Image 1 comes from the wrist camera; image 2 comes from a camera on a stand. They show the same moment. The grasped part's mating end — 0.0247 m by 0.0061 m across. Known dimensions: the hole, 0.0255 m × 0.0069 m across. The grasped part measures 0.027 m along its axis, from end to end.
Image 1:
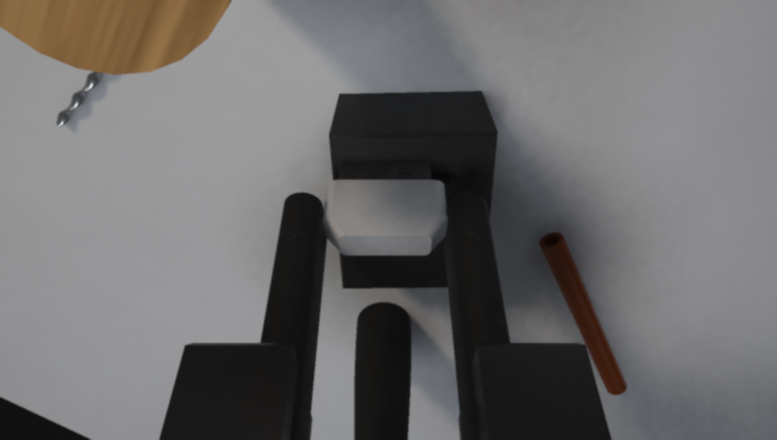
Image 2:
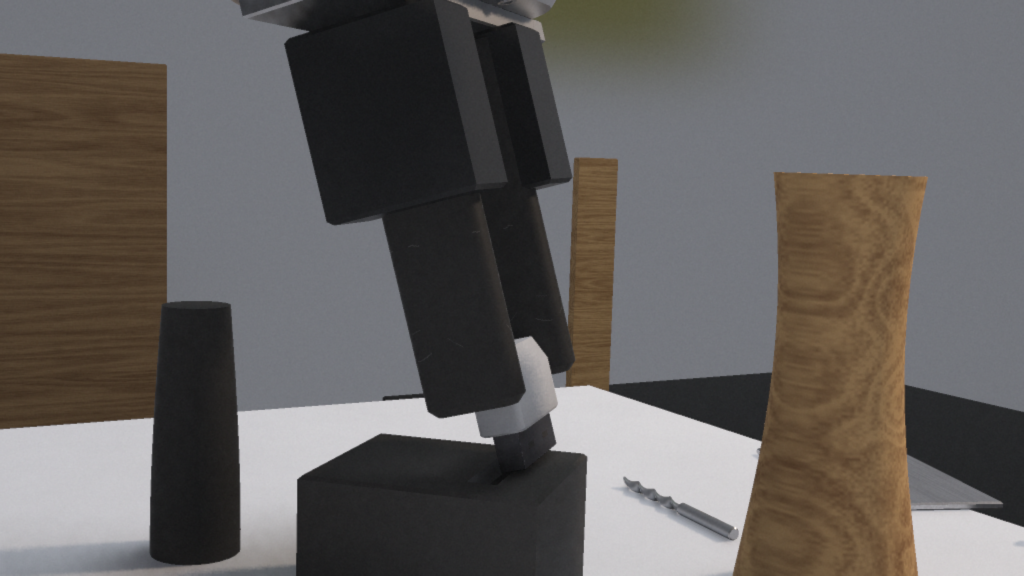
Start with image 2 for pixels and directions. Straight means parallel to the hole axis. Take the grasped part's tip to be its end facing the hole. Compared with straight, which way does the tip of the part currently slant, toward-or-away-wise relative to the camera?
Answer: Toward the camera
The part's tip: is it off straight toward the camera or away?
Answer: Toward, by 4°.
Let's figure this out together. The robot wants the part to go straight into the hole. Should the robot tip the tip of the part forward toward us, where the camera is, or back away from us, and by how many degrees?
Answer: Back away from us, 4 degrees.
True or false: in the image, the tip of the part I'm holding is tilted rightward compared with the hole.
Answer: True
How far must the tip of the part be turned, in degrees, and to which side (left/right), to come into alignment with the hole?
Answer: 15 degrees, left
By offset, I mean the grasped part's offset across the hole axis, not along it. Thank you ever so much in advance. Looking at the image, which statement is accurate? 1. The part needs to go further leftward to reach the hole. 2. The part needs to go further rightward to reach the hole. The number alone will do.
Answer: 1
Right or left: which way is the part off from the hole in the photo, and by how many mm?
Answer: Right, 7 mm
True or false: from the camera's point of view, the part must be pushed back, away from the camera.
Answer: False
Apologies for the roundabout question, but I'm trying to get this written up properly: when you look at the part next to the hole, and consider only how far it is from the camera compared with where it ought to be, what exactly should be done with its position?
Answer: Move it closer to the camera
